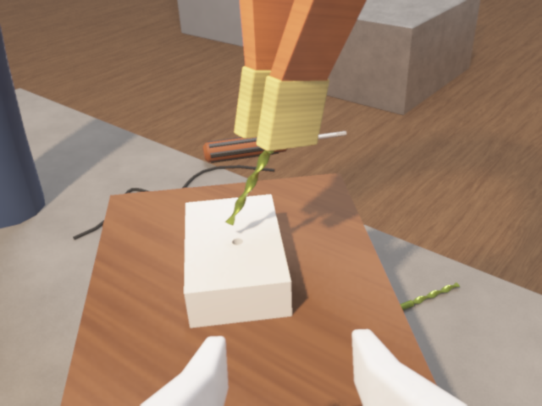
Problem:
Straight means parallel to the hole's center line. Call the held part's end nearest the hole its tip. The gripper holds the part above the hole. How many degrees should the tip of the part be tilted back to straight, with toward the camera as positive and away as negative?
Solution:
-10°

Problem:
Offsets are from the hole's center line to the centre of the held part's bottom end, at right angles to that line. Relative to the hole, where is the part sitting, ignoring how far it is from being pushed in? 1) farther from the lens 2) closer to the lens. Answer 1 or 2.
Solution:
1

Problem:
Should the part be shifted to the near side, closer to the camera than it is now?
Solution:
Yes

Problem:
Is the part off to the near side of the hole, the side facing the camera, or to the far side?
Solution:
far

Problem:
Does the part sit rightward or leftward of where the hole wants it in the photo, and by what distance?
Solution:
Leftward, 2.8 mm

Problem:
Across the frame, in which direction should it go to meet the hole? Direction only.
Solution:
right

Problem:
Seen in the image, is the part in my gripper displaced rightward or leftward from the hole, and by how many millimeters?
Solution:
Leftward, 2.8 mm

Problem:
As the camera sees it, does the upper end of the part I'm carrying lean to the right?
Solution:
Yes

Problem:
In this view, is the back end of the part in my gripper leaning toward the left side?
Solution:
No
